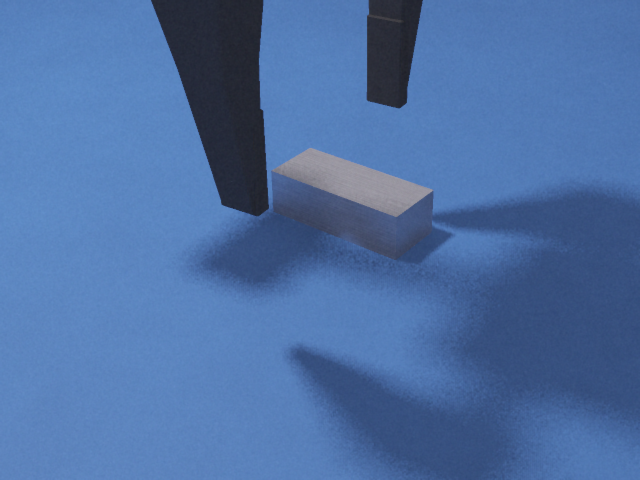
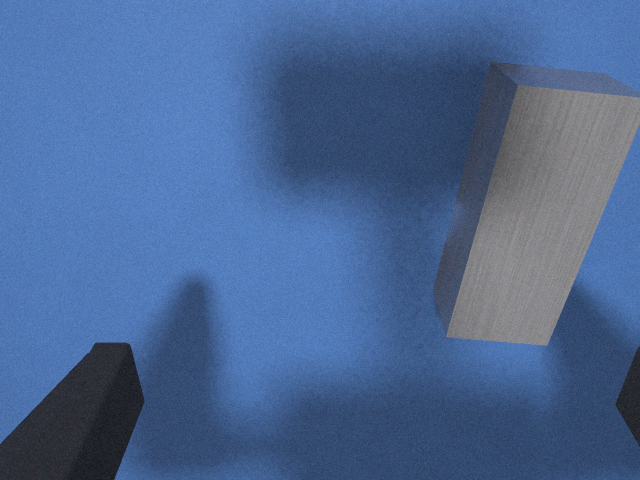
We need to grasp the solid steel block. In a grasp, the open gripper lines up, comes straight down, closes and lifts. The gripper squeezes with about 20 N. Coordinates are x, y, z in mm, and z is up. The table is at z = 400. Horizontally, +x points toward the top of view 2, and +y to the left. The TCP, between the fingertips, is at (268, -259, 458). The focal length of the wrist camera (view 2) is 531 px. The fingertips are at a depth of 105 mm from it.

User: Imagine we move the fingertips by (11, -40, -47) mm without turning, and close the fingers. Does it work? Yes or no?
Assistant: Yes
